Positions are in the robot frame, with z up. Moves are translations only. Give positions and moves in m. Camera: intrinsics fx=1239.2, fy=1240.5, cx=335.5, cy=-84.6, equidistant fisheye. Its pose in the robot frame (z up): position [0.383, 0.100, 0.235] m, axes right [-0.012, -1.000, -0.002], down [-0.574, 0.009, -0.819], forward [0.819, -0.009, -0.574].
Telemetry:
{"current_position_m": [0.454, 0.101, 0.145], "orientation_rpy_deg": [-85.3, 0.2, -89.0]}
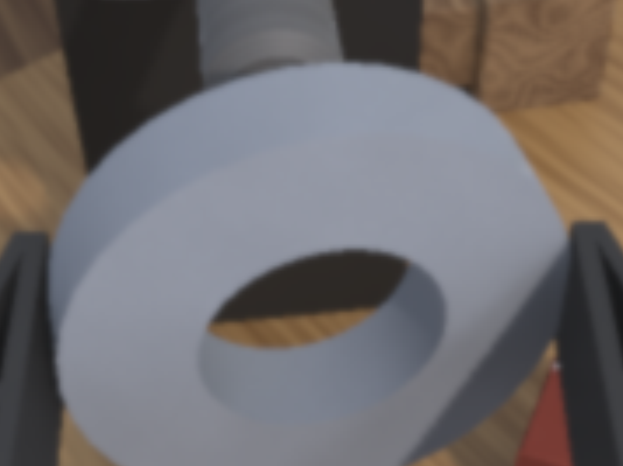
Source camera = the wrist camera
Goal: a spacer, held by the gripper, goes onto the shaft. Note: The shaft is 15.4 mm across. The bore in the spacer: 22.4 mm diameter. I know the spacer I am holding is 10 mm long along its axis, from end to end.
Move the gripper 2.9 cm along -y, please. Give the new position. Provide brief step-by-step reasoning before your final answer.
Now at [0.454, 0.101, 0.145]
Move by [0.000, -0.029, 0.000]
x: 0.454 + 0.000 = 0.454
y: 0.101 - 0.029 = 0.072
z: 0.145 + 0.000 = 0.145
Final answer: [0.454, 0.072, 0.145]
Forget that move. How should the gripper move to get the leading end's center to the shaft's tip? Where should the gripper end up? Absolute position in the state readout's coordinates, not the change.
[0.477, 0.104, 0.145]
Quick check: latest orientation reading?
[-85.3, 0.2, -89.0]
